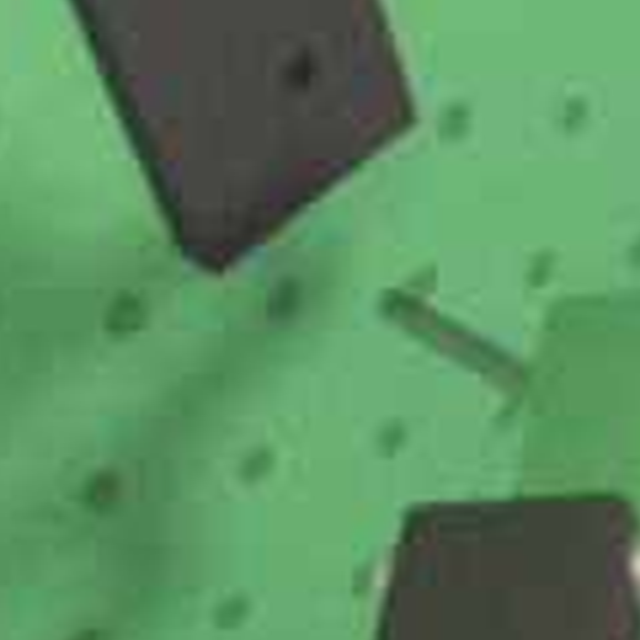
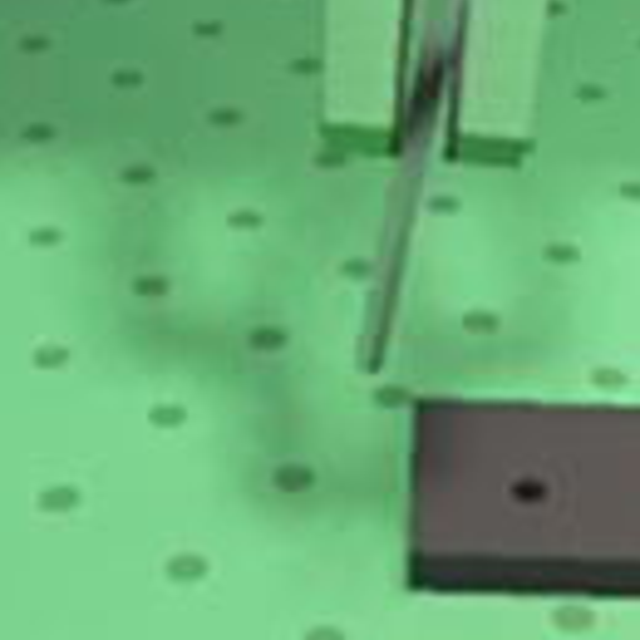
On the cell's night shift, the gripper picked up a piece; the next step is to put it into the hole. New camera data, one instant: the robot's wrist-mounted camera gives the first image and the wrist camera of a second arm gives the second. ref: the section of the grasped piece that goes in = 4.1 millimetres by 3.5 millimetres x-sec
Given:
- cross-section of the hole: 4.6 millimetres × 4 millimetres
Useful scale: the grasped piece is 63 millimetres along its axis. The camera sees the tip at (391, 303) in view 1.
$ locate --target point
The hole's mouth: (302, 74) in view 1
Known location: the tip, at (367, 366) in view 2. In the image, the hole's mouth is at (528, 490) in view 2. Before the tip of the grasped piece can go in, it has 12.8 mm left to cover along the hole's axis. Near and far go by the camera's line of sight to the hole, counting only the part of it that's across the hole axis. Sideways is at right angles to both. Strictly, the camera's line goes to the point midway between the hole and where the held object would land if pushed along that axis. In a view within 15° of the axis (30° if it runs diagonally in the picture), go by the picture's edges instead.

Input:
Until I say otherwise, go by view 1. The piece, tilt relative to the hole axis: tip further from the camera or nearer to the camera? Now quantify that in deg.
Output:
11 deg further
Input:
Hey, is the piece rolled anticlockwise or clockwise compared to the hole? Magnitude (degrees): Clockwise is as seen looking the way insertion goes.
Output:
Hard to tell from this view: somewhere between 7 deg clockwise and 32 deg anticlockwise. I'd look again from closer, or from another side.
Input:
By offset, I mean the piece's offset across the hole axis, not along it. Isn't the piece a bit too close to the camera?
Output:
No
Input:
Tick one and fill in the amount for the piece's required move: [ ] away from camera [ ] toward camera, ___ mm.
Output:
Toward camera, 13.5 mm
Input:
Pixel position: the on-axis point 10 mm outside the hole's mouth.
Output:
(366, 106)
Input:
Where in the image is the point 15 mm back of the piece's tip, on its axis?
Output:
(477, 354)
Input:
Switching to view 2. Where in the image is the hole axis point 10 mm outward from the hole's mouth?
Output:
(533, 425)
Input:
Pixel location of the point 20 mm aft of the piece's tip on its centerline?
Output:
(398, 222)
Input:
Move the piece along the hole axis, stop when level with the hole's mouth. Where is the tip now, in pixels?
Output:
(366, 449)
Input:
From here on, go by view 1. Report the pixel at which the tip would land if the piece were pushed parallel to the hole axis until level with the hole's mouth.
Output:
(310, 255)
